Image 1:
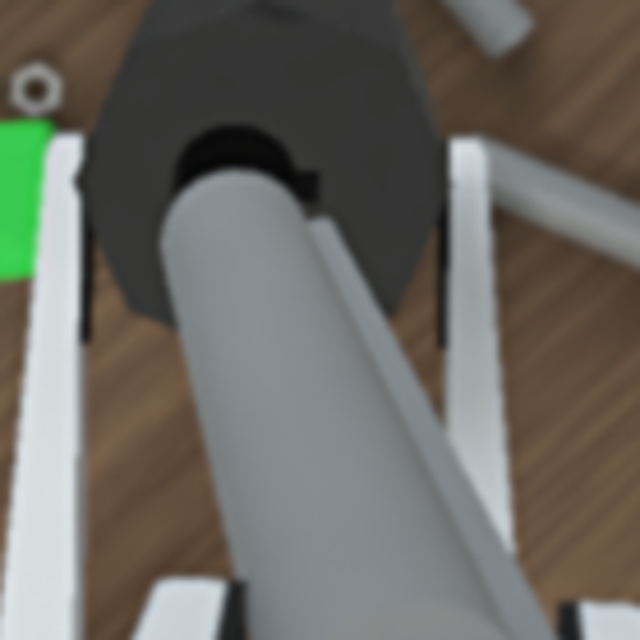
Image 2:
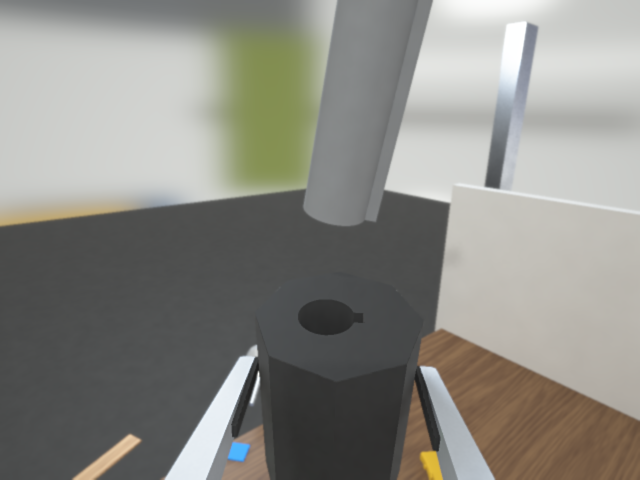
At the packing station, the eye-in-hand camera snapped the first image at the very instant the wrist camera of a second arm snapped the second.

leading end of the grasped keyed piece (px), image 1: (234, 241)
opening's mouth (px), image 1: (235, 185)
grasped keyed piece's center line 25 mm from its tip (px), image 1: (263, 322)
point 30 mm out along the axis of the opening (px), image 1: (222, 261)
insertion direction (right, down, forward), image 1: [0.01, -0.18, 0.98]
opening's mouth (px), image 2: (326, 316)
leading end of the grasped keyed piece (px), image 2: (334, 211)
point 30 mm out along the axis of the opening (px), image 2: (328, 218)
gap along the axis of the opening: 31.0 mm
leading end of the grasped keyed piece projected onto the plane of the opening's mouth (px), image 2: (331, 310)
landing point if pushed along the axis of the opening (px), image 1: (245, 166)

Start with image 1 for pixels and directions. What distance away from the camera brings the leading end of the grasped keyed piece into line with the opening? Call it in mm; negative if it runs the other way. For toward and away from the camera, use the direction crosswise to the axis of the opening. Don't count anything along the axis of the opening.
2.7

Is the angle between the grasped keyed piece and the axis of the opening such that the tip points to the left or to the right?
left

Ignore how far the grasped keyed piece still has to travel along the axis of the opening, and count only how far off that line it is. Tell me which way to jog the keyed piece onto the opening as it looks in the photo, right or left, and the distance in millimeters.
Left, 0.9 millimeters
